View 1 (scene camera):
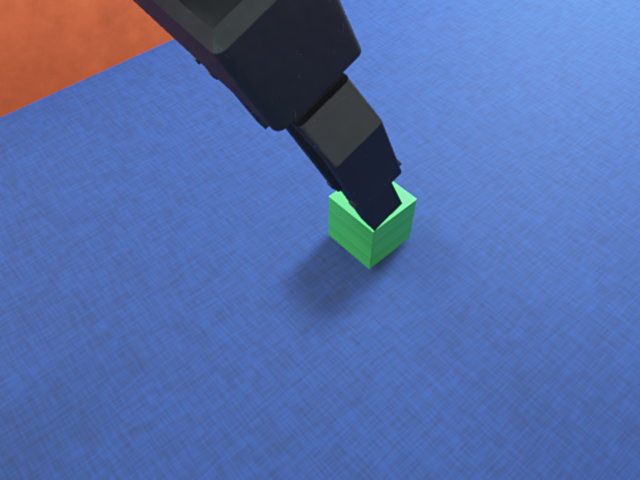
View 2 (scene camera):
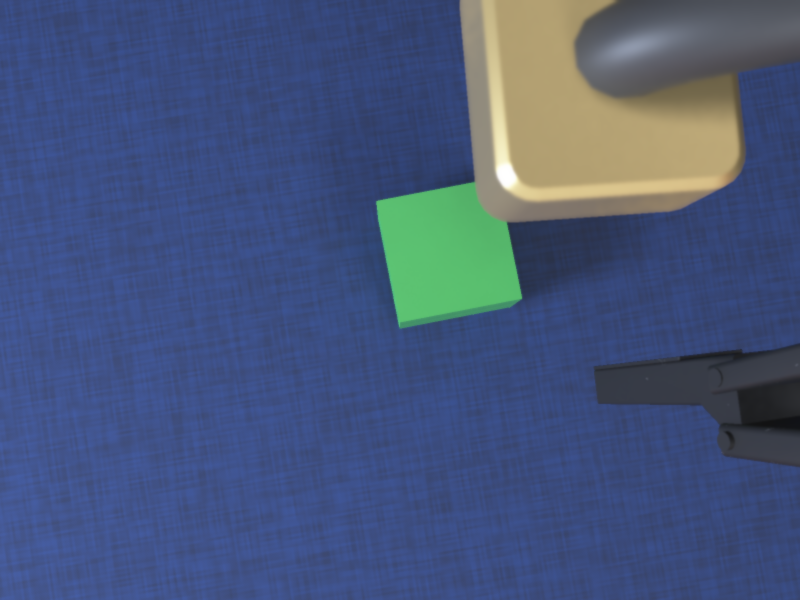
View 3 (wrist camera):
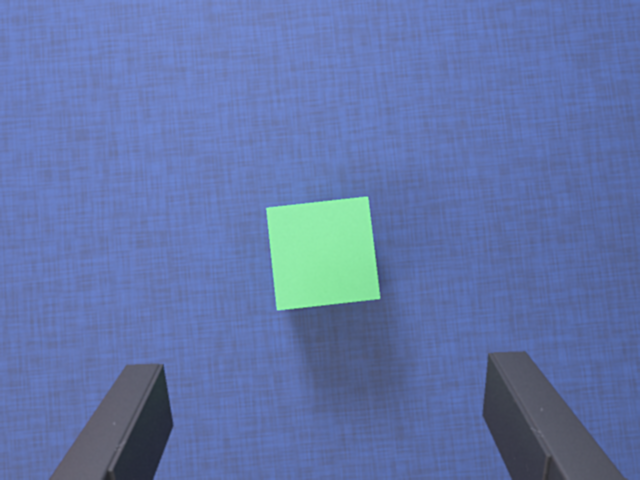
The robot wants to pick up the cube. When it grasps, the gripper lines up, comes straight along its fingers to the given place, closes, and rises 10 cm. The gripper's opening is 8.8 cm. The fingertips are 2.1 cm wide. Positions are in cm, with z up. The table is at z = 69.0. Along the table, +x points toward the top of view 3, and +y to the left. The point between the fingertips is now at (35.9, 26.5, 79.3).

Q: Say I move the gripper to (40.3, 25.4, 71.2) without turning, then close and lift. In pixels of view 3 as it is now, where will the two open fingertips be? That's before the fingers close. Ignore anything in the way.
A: (251, 253) and (449, 247)

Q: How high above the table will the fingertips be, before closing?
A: 2.2 cm

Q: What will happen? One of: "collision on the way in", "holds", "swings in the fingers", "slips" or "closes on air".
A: holds

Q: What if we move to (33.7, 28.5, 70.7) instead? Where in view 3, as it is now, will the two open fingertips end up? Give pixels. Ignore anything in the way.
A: (180, 403) and (378, 396)

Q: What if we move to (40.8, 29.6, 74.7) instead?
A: (125, 234) and (359, 226)

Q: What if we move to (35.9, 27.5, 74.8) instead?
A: (178, 367) and (418, 359)

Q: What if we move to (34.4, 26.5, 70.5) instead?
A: (227, 385) and (423, 379)

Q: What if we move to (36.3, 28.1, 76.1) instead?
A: (148, 362) and (405, 354)

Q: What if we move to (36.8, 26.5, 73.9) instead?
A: (211, 339) and (440, 331)

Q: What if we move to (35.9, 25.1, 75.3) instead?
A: (242, 370) and (488, 361)

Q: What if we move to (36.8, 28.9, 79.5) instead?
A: (78, 361) and (396, 350)
